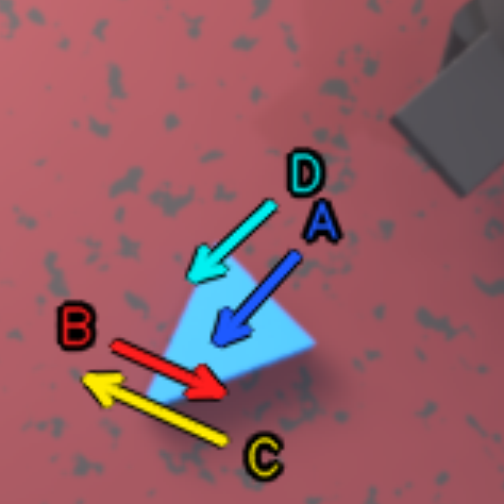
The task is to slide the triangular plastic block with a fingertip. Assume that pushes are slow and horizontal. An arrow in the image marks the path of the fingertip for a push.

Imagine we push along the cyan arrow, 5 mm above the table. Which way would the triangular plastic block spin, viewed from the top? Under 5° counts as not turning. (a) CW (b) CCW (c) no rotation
b
